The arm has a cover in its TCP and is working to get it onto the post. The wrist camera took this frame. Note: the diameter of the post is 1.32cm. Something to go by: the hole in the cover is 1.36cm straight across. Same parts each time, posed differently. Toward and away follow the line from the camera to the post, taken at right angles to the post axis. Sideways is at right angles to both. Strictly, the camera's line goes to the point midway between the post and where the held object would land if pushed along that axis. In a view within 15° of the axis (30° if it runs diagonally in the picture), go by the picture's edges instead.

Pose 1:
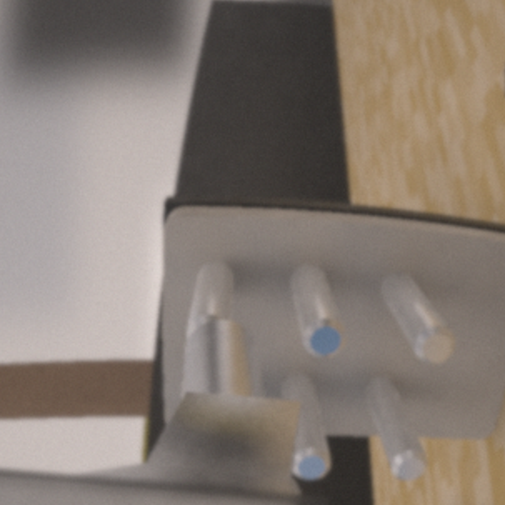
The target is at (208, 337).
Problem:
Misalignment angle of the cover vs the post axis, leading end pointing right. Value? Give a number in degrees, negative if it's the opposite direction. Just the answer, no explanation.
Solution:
-2.4
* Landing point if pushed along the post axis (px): (222, 336)
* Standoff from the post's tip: 11.8 mm

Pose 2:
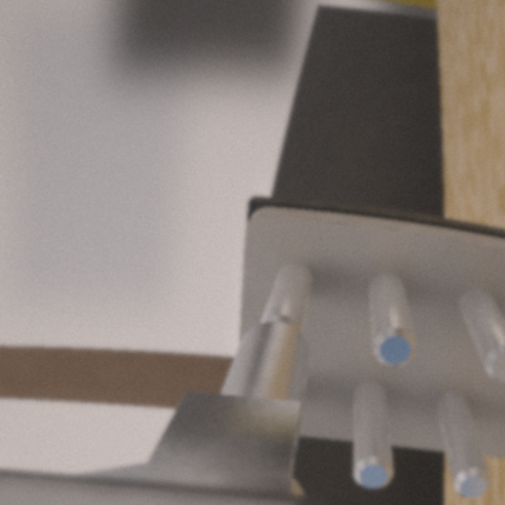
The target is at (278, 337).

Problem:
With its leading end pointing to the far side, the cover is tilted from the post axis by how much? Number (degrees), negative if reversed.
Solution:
0.0

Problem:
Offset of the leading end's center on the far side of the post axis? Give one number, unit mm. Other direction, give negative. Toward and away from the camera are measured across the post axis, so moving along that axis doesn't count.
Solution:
0.0

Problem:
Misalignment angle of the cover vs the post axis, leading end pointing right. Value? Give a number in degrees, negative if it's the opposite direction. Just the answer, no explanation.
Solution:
0.0
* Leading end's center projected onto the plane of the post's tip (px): (278, 337)
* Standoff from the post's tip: 12.6 mm

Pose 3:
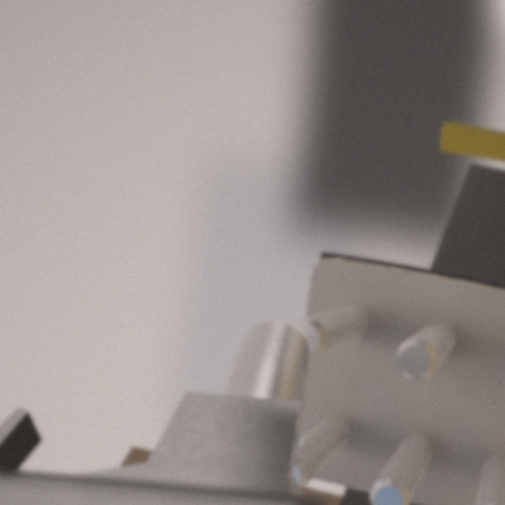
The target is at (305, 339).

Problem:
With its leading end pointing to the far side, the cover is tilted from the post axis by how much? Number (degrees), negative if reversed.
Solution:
+7.5

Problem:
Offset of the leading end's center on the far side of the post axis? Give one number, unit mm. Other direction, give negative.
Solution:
+1.9

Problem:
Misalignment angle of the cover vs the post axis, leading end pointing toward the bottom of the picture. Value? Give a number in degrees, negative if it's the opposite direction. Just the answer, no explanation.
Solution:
-19.8
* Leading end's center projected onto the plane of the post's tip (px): (301, 344)
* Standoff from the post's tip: 23.7 mm

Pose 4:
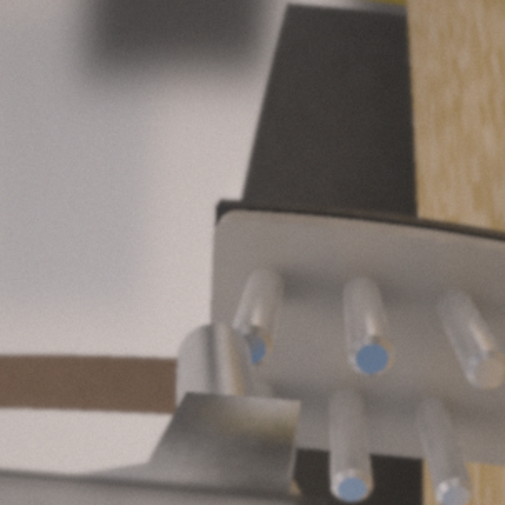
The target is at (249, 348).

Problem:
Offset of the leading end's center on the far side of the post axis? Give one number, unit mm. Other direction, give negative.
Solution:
+3.5

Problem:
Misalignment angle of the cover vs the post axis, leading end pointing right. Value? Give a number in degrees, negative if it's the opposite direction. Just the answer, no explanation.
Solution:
-9.8
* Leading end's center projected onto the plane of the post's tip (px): (215, 350)
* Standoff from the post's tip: 4.0 mm

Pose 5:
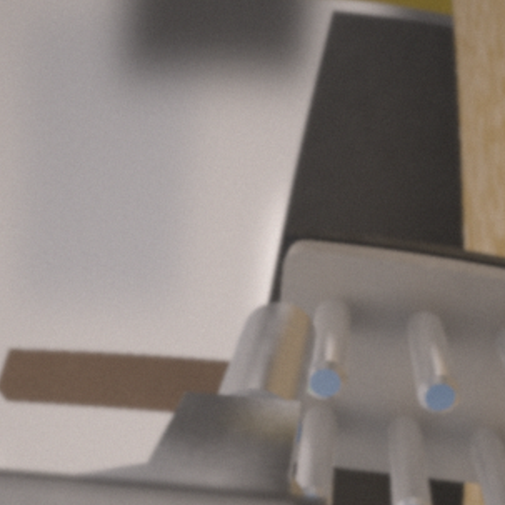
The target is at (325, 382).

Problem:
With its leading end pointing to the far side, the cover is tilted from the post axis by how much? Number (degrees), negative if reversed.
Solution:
-4.5

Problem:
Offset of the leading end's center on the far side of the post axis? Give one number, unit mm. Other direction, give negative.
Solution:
-15.8
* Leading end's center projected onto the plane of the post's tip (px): (282, 324)
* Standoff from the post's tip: 7.9 mm

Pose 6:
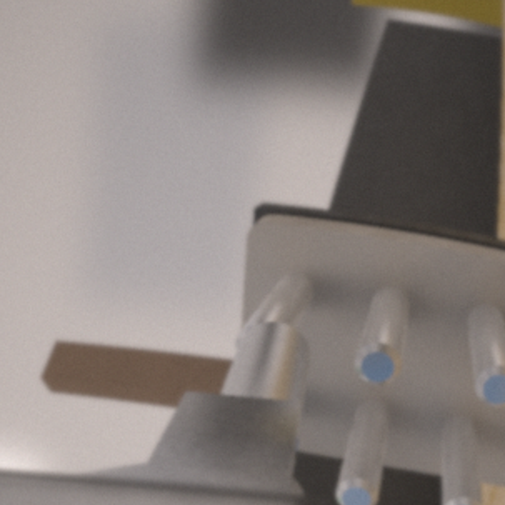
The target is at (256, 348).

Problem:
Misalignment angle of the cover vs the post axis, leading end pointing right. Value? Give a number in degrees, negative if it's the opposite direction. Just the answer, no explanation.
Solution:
-6.4
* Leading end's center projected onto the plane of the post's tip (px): (276, 350)
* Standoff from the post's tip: 3.1 mm
